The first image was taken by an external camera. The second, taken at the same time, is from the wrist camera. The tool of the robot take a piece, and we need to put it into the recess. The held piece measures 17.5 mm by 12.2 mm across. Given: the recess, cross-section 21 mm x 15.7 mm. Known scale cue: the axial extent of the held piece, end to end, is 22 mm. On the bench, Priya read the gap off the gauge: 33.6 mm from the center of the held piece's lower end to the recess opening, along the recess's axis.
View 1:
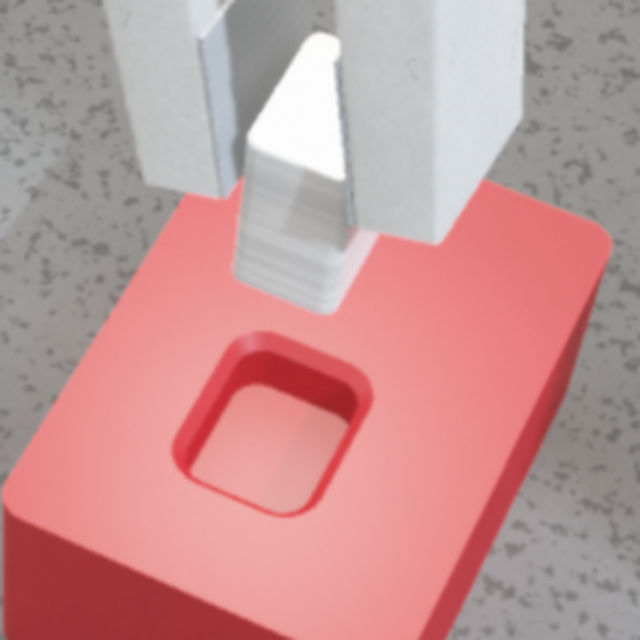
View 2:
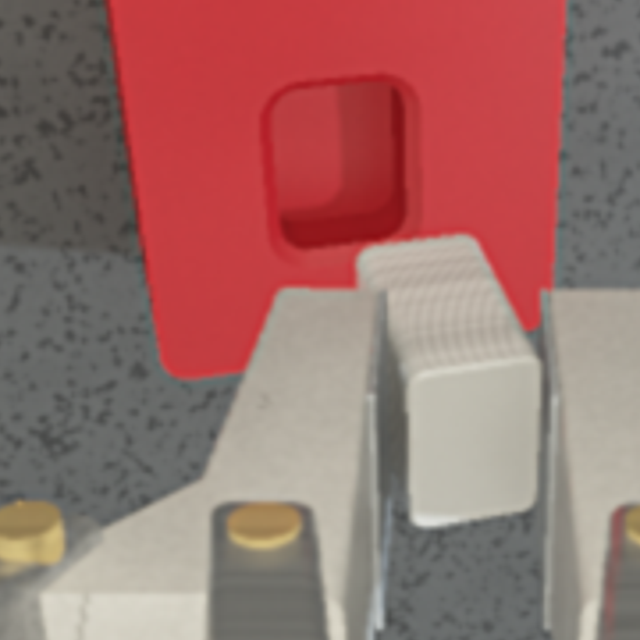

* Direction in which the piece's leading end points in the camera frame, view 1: [-0.04, 0.56, 0.83]
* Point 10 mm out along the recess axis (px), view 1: [280, 373]
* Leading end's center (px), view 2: [417, 314]
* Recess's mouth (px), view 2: [343, 174]

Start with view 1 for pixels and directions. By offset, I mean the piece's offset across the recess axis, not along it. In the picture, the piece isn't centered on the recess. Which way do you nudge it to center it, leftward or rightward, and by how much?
Leftward, 1 mm

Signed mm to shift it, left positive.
1 mm
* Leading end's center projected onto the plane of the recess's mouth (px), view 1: [283, 419]
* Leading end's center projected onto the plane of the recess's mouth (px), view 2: [351, 166]
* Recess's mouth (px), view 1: [273, 421]
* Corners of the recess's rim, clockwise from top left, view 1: [250, 333], [369, 383], [297, 514], [175, 461]
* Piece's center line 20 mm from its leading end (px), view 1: [330, 121]
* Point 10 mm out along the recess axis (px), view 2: [361, 214]
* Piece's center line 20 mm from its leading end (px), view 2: [469, 430]
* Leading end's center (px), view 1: [311, 243]

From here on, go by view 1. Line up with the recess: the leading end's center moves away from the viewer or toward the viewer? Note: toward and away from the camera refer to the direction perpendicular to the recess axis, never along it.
Toward

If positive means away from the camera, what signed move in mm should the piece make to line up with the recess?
-1 mm

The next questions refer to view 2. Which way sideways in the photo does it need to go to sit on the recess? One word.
left

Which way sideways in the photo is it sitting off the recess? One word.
right
